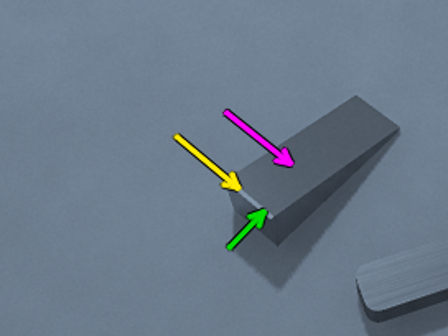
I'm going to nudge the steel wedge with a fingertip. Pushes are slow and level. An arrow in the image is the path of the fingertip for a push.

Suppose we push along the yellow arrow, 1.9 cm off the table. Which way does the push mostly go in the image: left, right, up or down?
right

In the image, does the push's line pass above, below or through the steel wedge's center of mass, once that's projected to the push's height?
Below it

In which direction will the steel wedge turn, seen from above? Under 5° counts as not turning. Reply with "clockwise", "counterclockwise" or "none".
counterclockwise
